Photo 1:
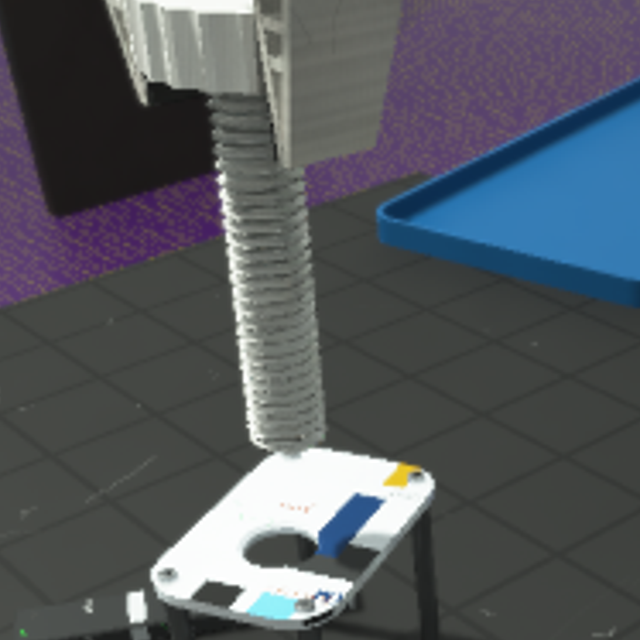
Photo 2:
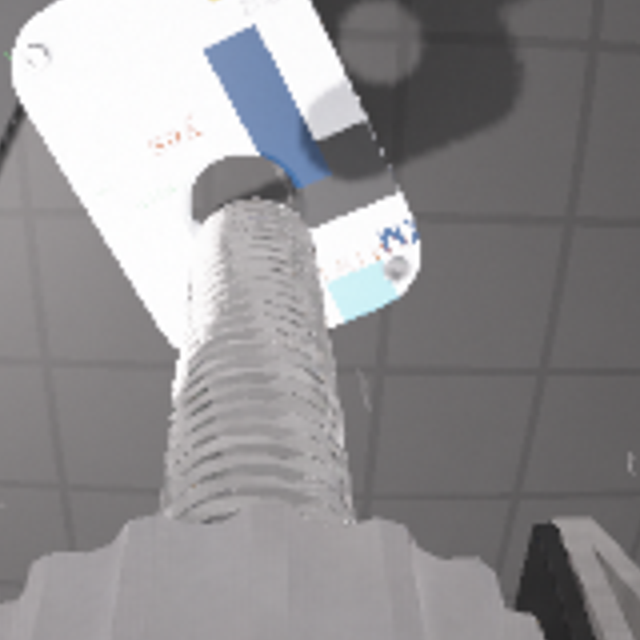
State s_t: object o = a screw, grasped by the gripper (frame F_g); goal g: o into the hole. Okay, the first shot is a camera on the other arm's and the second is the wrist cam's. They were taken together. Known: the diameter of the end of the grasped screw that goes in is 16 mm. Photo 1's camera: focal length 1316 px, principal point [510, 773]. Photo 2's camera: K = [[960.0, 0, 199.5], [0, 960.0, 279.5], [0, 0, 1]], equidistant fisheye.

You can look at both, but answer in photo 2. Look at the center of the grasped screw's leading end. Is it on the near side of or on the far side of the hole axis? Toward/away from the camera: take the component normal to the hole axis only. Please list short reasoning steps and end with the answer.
Photo 2: tip at [254, 254], hole at [243, 207]
Photo 1: tip at [288, 436], hole at [280, 543]
Let g be the gap along the axis, d the offset away from photo 2's camera, and s the offset to the right in photo 2
s ≈ 2.0 mm
In photo 2 it looks 5.7 mm out along the axis: 0.42 g + 0.91 d - 0.01 s = 5.7
In photo 1 it looks 21.4 mm out along the axis: 0.85 g - 0.22 d - 0.48 s = 21.4
Solving: g = 25.0 mm, d = -5.2 mm
So: near side
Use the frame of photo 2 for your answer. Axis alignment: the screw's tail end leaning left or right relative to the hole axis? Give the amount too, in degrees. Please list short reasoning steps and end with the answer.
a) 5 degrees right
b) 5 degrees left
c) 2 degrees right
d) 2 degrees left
Tip at [254, 254]
50 mm back along its center line: [256, 519]
If it were straight, that would be at [236, 536]
The difference has a component of 18.2 px right
At about 12.27 px/mm, that's 18.2 / 12.27 = 1.5 mm
Its tail end leans asin(1.5 / 50) = 2° that way, so its tip points left
So: c
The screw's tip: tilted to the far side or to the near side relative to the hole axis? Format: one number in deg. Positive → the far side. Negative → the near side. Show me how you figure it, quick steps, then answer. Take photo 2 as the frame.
Tip at [254, 254]
50 mm back along its center line: [256, 519]
If it were straight, that would be at [236, 536]
The difference has a component of 18.0 px to the near side
At about 8.76 px/mm, that's 18.0 / 8.76 = 2.1 mm
Its tail end leans asin(2.1 / 50) = 2° that way, so its tip points to the far side
So: 2
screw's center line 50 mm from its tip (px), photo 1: [262, 187]
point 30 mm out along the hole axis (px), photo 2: [234, 308]
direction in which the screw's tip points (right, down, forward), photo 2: [0.05, -0.45, 0.89]
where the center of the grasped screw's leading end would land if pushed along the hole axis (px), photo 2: [259, 176]
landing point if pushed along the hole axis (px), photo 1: [305, 539]
